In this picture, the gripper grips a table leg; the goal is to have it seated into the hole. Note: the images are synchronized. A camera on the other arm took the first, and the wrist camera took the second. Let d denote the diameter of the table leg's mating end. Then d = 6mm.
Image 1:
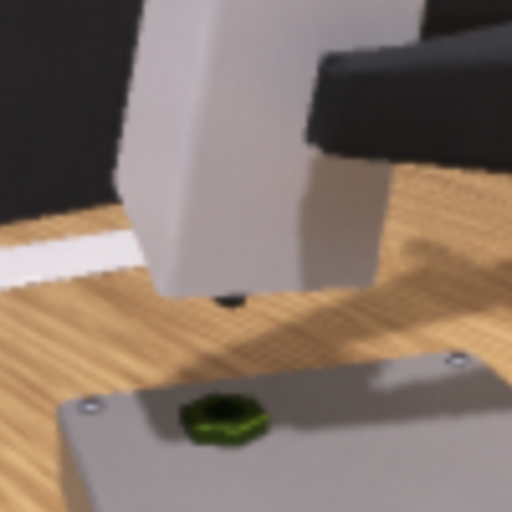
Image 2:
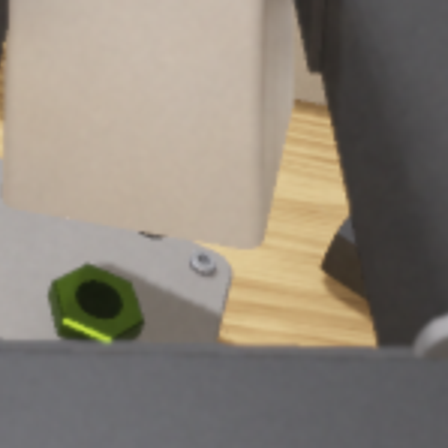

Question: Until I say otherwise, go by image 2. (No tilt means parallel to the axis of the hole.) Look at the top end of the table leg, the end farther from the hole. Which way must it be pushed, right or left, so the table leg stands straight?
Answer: Right

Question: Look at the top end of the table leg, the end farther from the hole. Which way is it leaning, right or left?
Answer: Left

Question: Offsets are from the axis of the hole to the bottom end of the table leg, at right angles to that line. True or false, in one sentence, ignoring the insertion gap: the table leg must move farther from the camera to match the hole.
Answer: True, it must move farther from the camera.

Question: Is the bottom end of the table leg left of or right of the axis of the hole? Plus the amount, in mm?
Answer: 3.7 mm right

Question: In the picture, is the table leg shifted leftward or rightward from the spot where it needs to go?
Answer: It's shifted rightward.
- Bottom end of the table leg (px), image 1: [228, 298]
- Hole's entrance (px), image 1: [224, 410]
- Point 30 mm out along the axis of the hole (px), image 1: [225, 234]
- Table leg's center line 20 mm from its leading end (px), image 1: [246, 192]
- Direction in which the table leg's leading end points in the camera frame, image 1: [-0.15, 0.82, 0.55]
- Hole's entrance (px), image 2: [99, 299]
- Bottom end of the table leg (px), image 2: [155, 225]
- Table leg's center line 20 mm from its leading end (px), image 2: [156, 106]
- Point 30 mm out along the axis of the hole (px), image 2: [160, 142]
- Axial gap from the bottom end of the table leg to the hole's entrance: 17.9 mm
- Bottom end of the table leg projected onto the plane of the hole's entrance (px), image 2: [119, 317]
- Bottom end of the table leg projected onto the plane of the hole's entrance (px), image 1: [227, 399]
